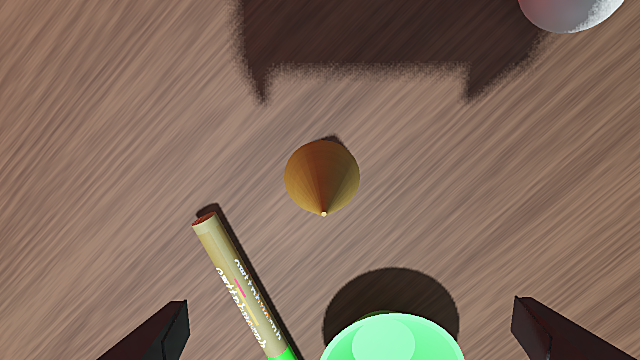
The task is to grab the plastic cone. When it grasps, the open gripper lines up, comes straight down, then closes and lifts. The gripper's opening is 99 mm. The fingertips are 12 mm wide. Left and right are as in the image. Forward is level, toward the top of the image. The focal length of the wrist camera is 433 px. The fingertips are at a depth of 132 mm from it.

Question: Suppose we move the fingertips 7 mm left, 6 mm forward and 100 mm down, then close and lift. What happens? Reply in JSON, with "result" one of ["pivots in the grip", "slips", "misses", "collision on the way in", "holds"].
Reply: {"result": "holds"}
